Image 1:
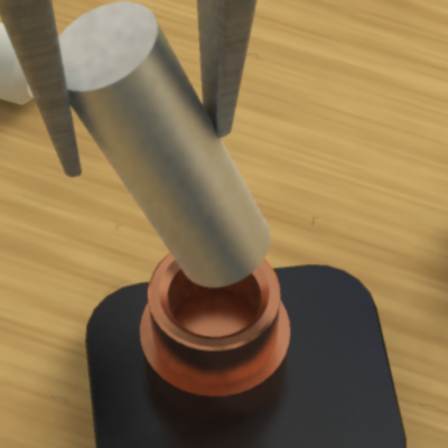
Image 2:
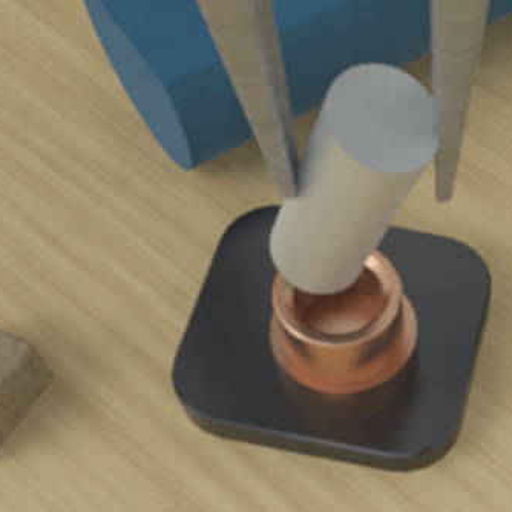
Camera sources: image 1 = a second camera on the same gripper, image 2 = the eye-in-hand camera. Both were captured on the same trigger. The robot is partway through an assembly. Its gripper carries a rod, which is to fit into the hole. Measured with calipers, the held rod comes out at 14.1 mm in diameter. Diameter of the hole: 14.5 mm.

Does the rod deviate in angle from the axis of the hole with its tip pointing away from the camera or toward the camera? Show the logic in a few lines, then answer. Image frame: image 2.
Tip at (317, 249)
30 mm back along its center line: (365, 155)
If it were straight, that would be at (291, 106)
The difference has a component of 46.5 px toward the camera
At about 6.25 px/mm, that's 46.5 / 6.25 = 7.4 mm
Its upper end leans asin(7.4 / 30) = 14° that way, so its tip points away from the camera
Answer: away

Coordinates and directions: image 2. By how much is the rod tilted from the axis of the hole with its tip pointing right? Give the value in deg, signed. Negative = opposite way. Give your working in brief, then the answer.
Tip at (317, 249)
30 mm back along its center line: (365, 155)
If it were straight, that would be at (291, 106)
The difference has a component of 64.5 px right
At about 8.04 px/mm, that's 64.5 / 8.04 = 8.0 mm
Its upper end leans asin(8.0 / 30) = 15° that way, so its tip points left
Answer: -15
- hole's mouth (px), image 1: (214, 291)
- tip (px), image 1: (225, 247)
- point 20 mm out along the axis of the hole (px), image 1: (212, 213)
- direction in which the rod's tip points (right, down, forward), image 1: [0.29, 0.47, 0.83]
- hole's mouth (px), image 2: (337, 290)
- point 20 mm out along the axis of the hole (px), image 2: (324, 211)
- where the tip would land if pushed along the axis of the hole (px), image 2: (325, 290)
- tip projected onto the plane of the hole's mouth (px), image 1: (225, 288)

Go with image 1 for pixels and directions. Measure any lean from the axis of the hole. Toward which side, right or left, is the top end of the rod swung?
left

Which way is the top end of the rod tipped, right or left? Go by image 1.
It's tipped left.
